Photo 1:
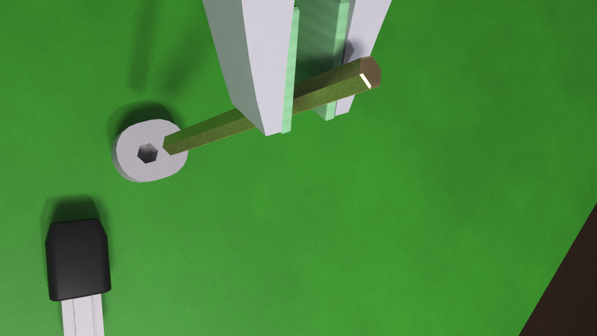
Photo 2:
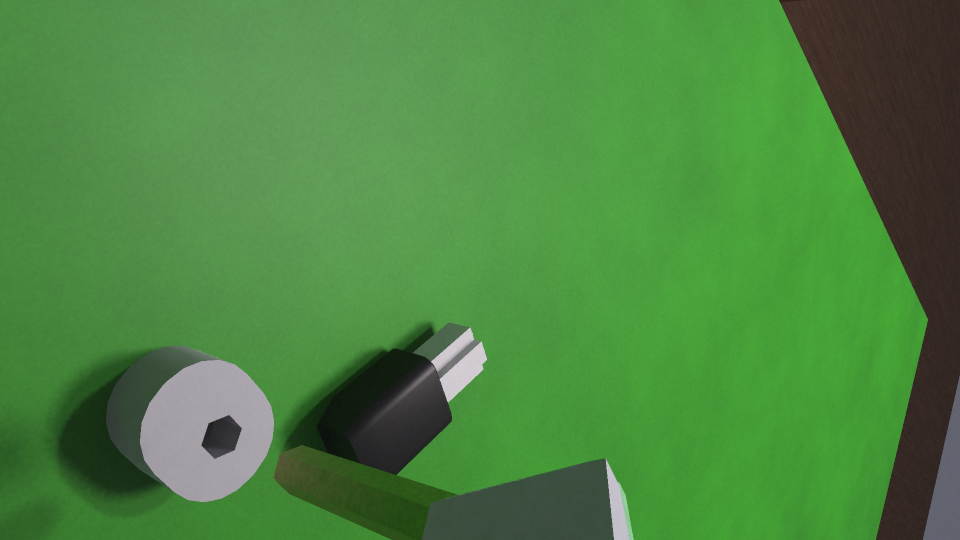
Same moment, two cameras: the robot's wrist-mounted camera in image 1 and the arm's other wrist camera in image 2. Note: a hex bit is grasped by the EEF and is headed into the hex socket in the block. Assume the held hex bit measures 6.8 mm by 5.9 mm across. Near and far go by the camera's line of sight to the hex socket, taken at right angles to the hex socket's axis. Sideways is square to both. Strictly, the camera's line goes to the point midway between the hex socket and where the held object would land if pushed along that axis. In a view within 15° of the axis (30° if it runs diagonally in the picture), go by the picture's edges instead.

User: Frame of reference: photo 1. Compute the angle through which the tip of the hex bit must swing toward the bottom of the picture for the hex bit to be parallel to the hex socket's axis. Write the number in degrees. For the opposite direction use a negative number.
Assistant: -6
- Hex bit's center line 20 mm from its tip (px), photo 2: (364, 495)
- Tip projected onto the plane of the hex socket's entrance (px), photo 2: (212, 427)
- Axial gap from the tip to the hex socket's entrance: 22.5 mm
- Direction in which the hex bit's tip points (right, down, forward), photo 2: [-0.61, 0.04, 0.79]
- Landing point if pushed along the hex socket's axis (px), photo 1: (155, 151)
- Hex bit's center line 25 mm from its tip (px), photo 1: (216, 128)
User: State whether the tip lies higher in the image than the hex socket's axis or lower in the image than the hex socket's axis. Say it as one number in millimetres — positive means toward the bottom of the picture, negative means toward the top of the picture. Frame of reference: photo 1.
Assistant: -0.9
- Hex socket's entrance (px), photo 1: (147, 153)
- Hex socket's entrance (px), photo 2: (221, 436)
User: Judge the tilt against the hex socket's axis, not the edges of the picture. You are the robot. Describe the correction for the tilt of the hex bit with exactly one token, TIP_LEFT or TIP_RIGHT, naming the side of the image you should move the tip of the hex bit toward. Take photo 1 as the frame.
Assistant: TIP_RIGHT
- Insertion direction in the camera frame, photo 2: [-0.74, -0.13, 0.66]
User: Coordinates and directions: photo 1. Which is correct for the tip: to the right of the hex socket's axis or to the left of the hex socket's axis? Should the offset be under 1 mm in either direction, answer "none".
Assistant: Right
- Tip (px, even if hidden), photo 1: (171, 145)
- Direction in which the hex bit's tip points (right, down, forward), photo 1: [-0.67, 0.14, 0.73]
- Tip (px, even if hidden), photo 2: (294, 468)
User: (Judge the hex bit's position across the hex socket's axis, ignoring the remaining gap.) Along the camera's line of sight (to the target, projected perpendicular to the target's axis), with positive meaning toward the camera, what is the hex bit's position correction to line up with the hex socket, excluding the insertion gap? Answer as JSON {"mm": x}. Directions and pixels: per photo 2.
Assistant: {"mm": -2.5}
